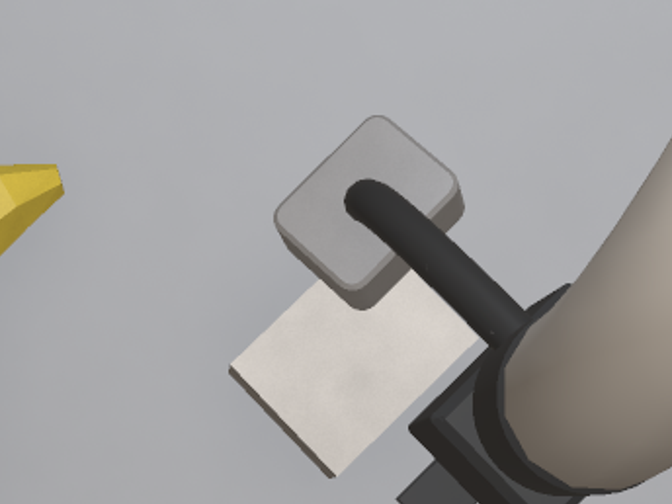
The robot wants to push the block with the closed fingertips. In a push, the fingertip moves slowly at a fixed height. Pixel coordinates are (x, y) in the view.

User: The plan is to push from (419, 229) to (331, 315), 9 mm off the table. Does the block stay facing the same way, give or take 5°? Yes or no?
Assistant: No
